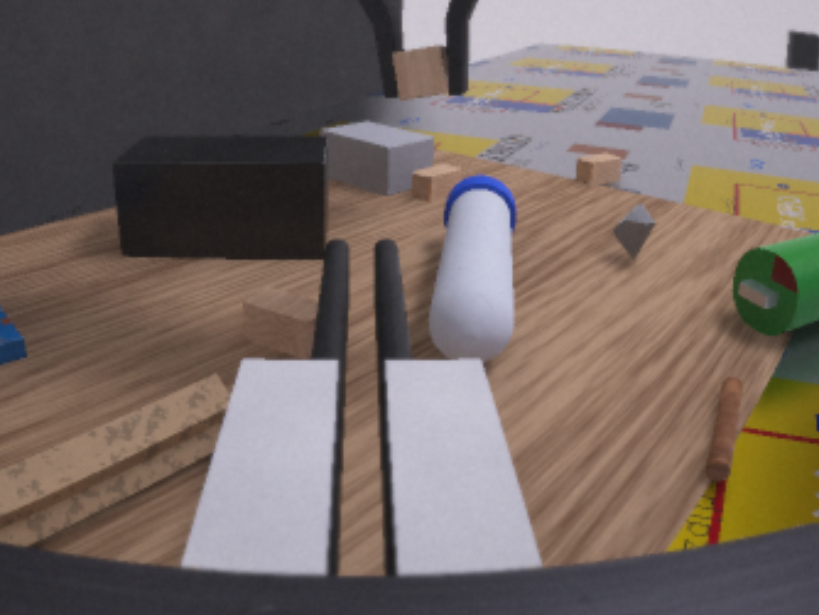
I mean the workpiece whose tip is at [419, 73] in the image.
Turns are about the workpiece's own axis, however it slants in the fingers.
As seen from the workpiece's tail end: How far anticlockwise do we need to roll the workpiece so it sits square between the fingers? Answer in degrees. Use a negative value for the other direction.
6
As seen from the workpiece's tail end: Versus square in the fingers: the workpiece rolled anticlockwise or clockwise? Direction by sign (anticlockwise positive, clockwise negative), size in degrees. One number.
-6
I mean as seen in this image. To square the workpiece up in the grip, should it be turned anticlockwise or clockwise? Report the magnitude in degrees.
Clockwise, 6 degrees
